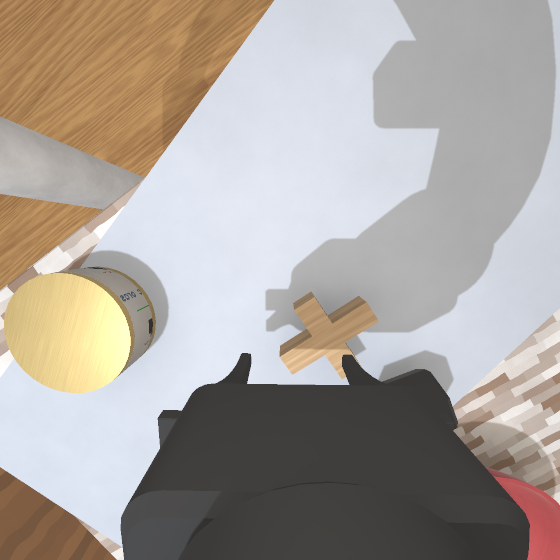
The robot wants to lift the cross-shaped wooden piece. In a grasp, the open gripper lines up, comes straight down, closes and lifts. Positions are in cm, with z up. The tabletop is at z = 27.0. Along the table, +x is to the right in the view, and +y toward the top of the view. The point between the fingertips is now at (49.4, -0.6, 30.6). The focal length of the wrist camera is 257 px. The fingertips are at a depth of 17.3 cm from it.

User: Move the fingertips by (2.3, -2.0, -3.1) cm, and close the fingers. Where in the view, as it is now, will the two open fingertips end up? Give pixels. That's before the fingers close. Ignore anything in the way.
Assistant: (284, 365) and (360, 365)

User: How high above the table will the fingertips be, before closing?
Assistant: 0.5 cm

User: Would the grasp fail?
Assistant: Yes

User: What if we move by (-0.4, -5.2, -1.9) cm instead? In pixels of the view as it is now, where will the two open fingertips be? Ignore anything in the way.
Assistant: (250, 410) and (329, 411)

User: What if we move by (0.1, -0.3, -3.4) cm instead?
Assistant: (257, 343) and (333, 344)

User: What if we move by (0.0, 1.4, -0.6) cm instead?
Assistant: (251, 336) and (340, 337)

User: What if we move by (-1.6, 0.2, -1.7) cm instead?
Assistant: (232, 346) and (314, 347)

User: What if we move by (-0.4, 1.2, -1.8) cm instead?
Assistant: (248, 333) and (331, 334)

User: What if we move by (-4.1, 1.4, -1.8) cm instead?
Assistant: (198, 329) and (281, 330)
